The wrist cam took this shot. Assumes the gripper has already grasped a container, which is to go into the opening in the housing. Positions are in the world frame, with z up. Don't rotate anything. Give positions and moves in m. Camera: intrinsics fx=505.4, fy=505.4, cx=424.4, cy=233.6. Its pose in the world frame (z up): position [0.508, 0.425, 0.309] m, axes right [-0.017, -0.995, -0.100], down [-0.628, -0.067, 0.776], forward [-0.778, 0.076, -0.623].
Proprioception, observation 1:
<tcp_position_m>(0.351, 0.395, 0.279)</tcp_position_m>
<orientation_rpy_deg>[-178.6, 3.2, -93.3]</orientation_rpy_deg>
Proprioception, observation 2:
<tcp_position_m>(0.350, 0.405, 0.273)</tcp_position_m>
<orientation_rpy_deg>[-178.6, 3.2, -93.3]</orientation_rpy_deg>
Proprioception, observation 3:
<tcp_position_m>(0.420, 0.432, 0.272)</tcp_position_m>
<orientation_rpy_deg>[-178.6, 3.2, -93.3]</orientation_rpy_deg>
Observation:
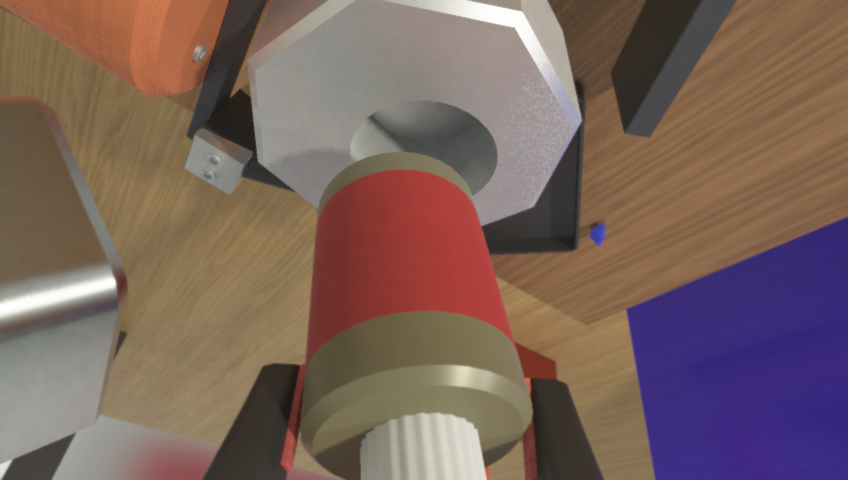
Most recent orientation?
[-178.6, 3.2, -93.3]
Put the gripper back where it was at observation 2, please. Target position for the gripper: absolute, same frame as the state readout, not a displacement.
(0.350, 0.405, 0.273)
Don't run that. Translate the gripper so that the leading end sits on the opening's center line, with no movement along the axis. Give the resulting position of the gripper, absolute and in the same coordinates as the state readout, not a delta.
(0.419, 0.426, 0.272)
